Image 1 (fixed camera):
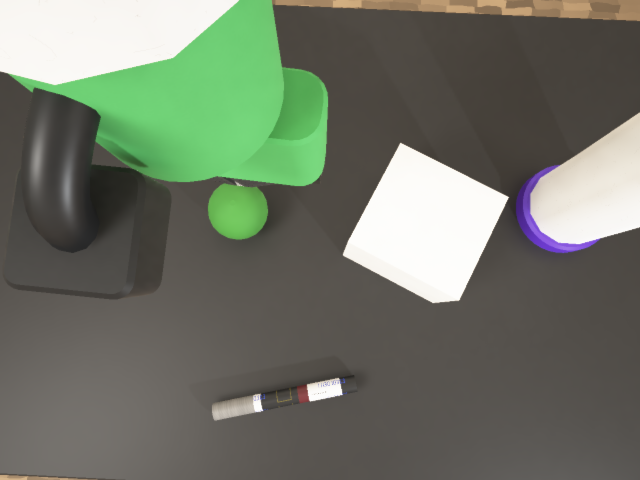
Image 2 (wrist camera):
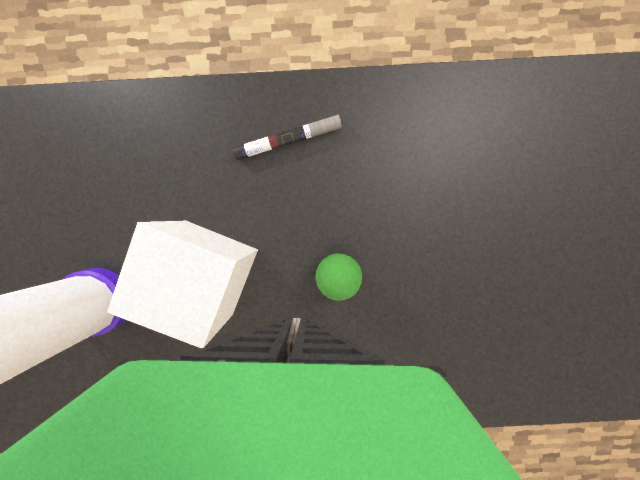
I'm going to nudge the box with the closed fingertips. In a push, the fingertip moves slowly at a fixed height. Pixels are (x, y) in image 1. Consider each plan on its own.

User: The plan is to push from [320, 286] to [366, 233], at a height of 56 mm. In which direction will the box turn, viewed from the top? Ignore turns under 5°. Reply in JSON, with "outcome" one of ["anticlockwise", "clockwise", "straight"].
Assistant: {"outcome": "clockwise"}

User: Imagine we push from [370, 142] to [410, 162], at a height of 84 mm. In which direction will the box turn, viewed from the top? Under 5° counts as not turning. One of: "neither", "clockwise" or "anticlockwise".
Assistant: clockwise

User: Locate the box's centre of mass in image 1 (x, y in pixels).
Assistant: [418, 228]
